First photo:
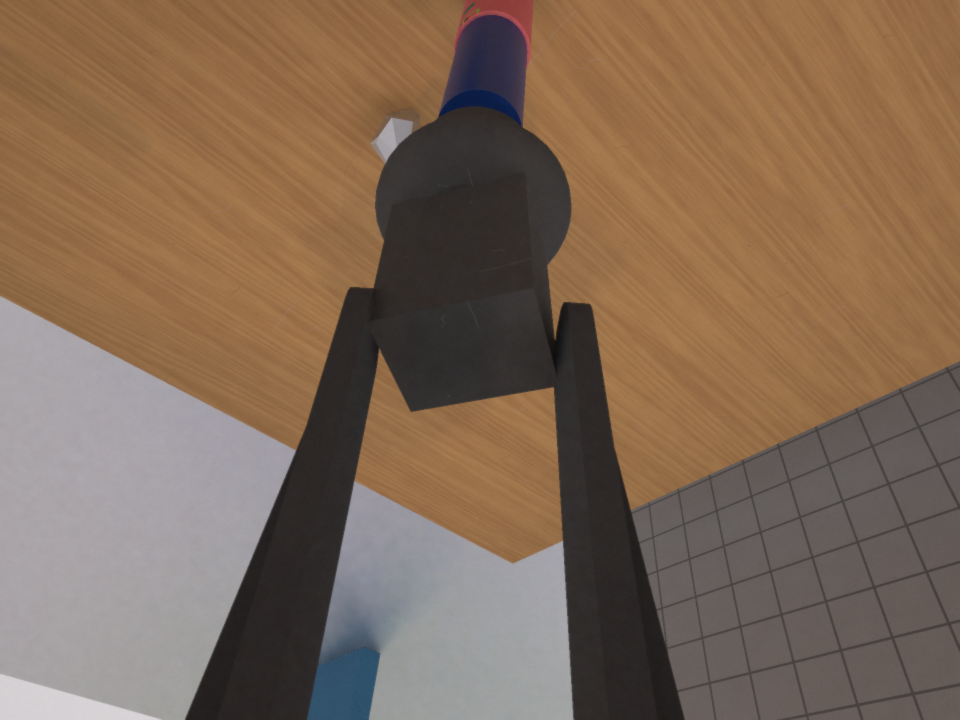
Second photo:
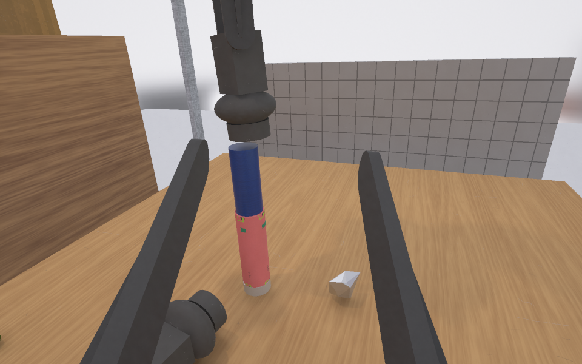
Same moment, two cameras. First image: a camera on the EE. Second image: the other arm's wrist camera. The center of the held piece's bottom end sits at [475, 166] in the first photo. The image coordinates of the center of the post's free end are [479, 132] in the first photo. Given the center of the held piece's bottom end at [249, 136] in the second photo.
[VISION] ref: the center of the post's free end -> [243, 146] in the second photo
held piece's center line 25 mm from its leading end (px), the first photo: [473, 210]
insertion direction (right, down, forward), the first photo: [0.07, -0.71, 0.70]
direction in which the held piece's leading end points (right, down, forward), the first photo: [0.01, -0.68, 0.73]
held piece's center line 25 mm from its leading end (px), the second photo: [245, 107]
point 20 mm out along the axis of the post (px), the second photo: [240, 123]
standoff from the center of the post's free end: 7.8 mm
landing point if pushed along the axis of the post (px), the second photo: [250, 145]
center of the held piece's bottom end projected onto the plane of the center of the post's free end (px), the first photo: [477, 153]
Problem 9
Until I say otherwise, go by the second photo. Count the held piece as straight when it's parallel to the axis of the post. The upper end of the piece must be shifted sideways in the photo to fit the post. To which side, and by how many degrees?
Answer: Right, 3°
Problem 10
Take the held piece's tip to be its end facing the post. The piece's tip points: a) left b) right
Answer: b
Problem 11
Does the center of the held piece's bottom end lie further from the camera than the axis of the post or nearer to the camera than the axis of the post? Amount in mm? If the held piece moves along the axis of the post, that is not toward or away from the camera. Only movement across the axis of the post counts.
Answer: 1.1 mm further
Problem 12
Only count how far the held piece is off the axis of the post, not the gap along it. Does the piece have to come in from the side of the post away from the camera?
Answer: Yes
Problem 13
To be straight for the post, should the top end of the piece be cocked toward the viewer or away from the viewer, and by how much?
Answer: Toward the viewer, 3°
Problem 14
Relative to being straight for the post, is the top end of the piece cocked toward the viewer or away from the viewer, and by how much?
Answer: Away from the viewer, 3°
